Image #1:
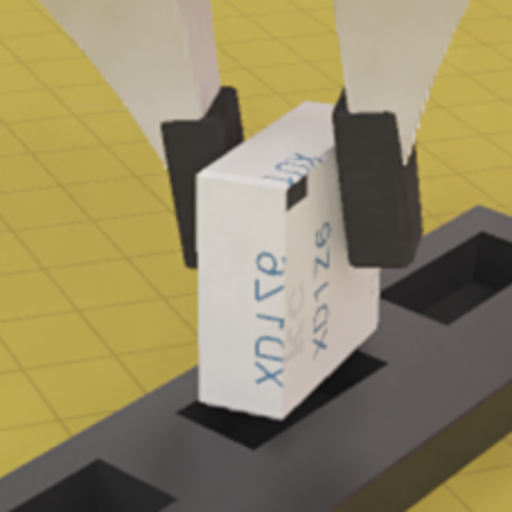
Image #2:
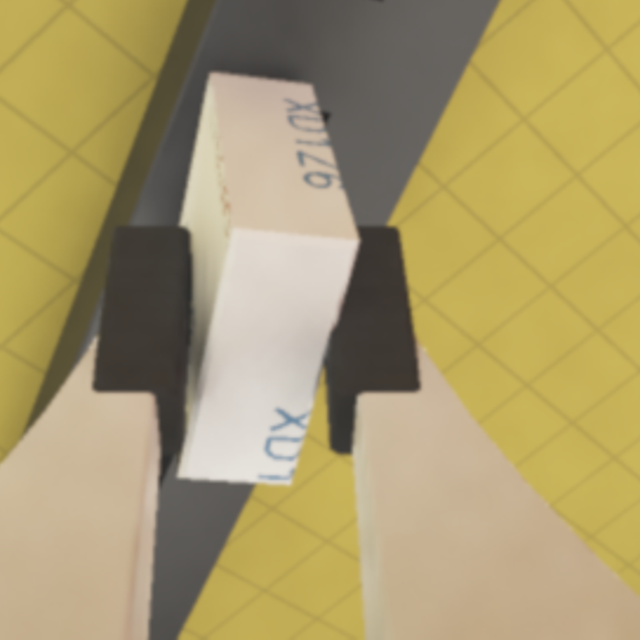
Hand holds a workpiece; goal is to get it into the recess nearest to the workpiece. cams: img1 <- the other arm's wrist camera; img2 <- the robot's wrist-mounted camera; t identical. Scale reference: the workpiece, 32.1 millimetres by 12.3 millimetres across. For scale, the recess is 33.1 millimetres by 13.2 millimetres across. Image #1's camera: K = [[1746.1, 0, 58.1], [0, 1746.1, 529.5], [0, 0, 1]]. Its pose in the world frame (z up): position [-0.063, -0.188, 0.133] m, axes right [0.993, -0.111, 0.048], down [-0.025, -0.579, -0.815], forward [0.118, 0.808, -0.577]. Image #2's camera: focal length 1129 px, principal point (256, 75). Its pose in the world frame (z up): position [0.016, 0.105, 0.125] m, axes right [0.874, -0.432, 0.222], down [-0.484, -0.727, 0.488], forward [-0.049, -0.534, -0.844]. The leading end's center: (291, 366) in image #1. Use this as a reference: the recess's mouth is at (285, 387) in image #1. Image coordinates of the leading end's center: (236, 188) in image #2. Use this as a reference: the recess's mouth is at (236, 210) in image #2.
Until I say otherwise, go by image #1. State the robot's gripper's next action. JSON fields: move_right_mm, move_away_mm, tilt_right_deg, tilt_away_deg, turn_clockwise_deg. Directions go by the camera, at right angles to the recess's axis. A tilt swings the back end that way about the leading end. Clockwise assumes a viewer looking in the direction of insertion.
{"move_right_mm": -0.4, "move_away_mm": -4.2, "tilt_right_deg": 6, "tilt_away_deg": -4, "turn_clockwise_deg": 10}

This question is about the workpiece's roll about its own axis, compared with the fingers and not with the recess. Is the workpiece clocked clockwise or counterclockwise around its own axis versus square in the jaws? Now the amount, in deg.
Clockwise, 11°

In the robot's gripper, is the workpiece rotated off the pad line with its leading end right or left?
Left
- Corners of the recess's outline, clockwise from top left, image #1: (174, 413), (313, 330), (389, 363), (253, 451)
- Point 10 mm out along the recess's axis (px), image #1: (294, 324)
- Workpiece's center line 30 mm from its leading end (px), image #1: (295, 160)
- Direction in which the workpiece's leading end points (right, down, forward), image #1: [0.05, 0.86, 0.51]
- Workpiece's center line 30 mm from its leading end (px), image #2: (261, 350)
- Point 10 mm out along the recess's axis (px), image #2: (253, 259)
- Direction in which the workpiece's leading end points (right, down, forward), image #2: [-0.10, -0.46, 0.88]
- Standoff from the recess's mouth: 1.1 mm
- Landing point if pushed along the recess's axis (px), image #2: (234, 183)
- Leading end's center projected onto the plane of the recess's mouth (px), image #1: (290, 373)
